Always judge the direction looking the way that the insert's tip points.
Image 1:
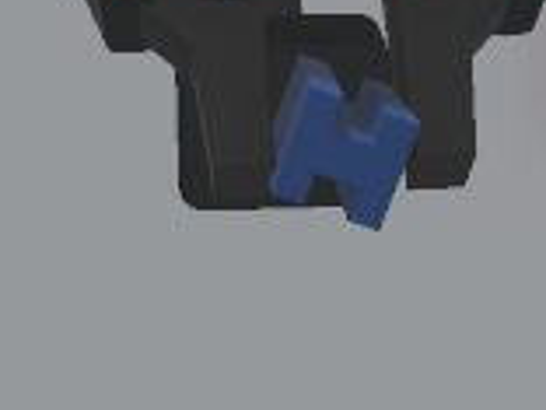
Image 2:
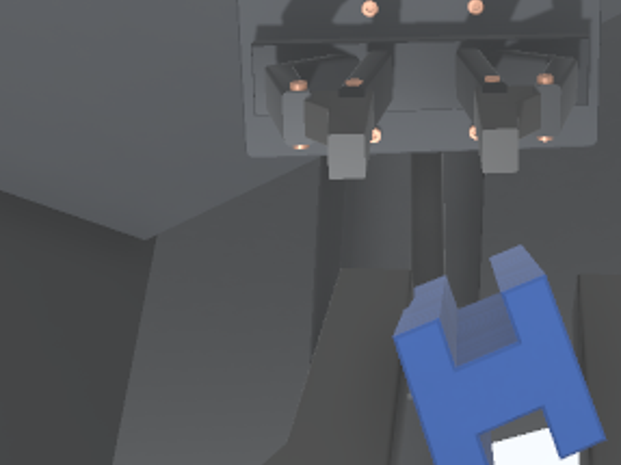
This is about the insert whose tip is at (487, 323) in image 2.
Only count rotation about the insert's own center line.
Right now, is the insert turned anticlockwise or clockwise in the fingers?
Anticlockwise

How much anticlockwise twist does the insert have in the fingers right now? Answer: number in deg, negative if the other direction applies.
+22
